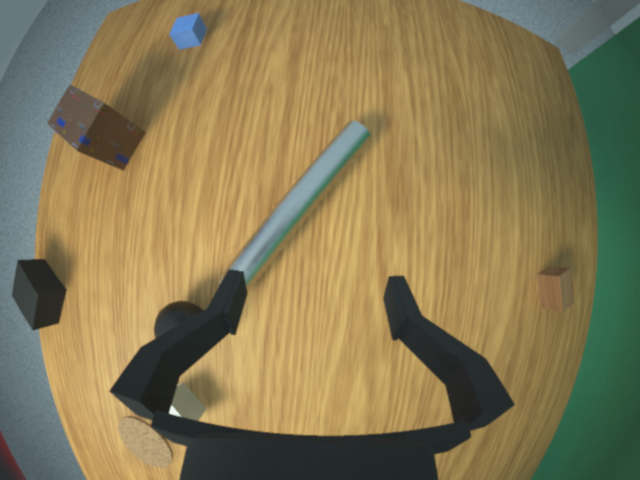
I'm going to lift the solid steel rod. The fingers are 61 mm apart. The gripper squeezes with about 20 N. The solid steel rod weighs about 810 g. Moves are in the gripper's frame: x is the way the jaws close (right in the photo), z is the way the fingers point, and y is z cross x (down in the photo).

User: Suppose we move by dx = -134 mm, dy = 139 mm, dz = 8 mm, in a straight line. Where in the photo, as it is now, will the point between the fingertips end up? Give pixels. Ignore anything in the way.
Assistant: (166, 378)

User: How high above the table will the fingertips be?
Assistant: 36 mm

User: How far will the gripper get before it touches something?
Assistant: All the way

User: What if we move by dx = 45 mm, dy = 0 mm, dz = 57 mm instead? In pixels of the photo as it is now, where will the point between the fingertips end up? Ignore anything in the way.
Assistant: (390, 223)

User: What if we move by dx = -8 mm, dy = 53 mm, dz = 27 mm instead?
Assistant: (301, 317)

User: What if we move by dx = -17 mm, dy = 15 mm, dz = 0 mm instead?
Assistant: (278, 307)

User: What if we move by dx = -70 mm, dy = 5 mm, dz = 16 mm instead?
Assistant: (184, 264)

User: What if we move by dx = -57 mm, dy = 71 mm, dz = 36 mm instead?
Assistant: (236, 318)

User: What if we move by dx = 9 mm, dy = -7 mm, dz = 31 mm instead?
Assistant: (334, 235)

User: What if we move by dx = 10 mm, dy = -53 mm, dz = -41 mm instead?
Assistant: (370, 228)

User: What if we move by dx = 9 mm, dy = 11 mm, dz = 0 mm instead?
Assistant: (335, 304)
